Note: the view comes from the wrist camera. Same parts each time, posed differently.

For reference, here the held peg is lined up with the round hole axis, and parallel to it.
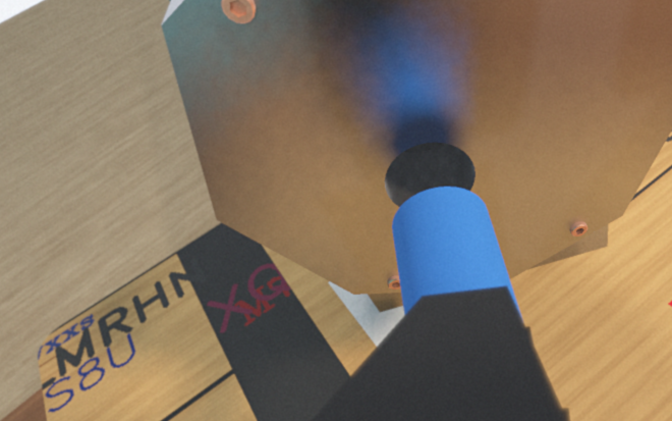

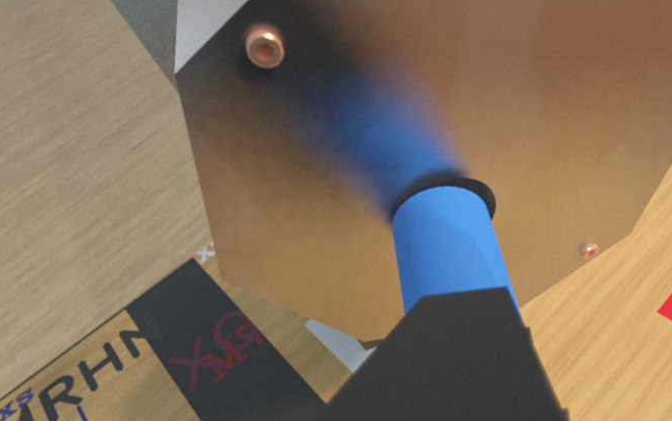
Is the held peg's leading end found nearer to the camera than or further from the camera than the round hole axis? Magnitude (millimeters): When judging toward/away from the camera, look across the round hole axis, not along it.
1.9 mm nearer
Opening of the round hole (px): [451, 217]
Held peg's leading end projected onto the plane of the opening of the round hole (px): [437, 216]
